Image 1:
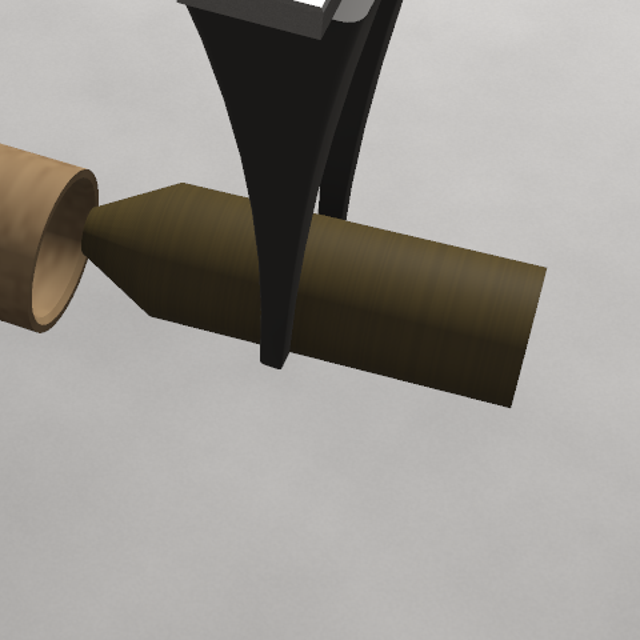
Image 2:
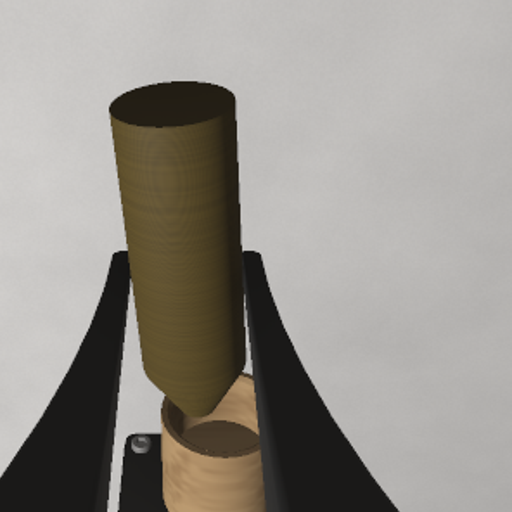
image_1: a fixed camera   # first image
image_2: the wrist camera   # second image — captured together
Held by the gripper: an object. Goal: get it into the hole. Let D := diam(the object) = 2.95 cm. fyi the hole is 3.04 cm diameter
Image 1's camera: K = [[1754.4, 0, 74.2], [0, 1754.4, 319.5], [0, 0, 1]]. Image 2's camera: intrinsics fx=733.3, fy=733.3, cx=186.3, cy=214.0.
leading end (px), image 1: (89, 230)
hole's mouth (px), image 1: (64, 251)
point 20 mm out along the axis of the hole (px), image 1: (150, 278)
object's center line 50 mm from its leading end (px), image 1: (314, 285)
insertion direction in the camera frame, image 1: [-0.91, -0.29, 0.29]
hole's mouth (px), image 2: (222, 410)
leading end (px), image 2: (198, 404)
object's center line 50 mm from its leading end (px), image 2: (186, 263)
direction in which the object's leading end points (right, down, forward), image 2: [0.07, 0.87, 0.49]
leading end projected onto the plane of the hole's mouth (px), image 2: (198, 411)
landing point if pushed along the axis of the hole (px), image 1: (78, 227)
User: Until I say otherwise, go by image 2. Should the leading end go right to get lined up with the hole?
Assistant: yes
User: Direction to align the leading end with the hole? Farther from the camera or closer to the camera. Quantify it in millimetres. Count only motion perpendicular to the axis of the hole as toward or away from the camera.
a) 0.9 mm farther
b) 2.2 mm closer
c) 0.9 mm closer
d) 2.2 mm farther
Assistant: a
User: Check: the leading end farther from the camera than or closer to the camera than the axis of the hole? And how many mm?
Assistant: closer, 0.9 mm
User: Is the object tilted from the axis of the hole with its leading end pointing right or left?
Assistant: right
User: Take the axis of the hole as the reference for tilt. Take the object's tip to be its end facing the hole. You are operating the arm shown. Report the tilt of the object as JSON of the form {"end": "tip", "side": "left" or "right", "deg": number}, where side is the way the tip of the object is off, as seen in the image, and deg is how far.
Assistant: {"end": "tip", "side": "right", "deg": 4}
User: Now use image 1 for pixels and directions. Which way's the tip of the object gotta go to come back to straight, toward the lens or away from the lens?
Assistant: Away
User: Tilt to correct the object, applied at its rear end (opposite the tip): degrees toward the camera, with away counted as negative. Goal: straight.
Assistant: 3°
